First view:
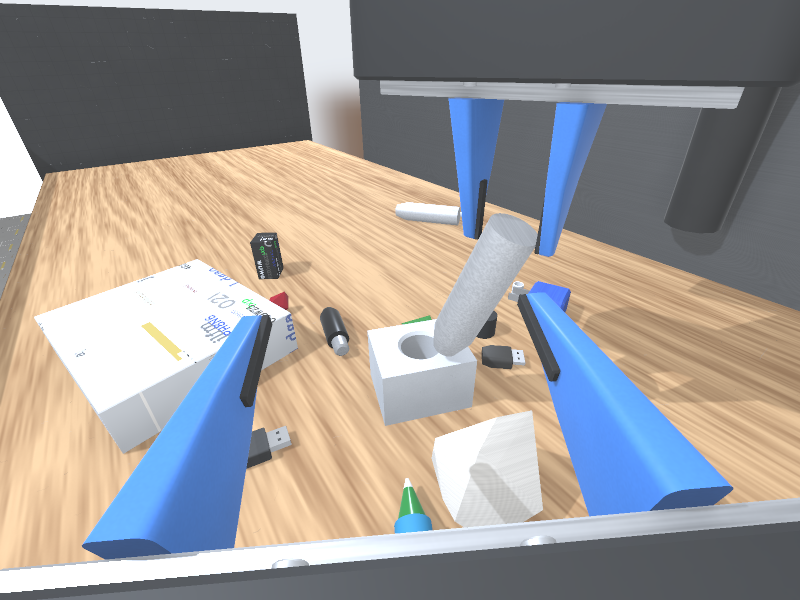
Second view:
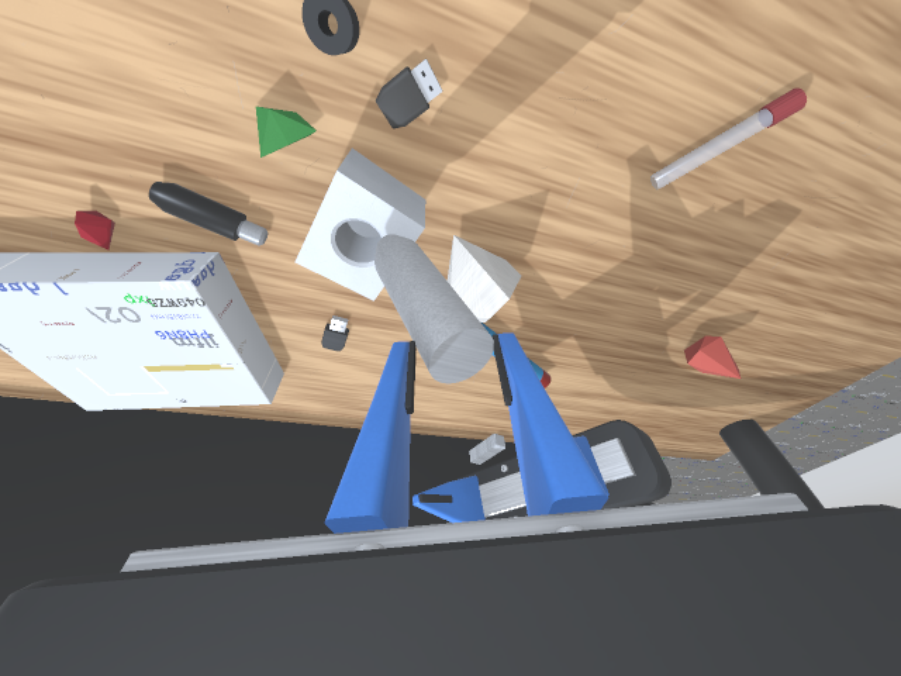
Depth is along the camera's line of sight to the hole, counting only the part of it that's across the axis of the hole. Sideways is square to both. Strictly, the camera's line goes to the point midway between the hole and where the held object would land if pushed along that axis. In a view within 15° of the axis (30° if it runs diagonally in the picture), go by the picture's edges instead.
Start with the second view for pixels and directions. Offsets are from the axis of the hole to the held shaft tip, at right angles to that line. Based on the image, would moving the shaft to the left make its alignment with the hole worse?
No

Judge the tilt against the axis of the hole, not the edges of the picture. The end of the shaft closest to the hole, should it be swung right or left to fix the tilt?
It should be swung right.

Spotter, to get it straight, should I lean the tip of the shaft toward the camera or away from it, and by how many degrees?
Toward the camera, 10°

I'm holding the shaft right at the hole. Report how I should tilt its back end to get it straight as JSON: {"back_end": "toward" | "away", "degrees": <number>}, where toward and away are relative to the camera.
{"back_end": "away", "degrees": 10}

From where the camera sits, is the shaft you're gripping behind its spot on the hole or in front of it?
In front

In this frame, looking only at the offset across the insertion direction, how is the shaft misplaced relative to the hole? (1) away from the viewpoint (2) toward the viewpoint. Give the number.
2
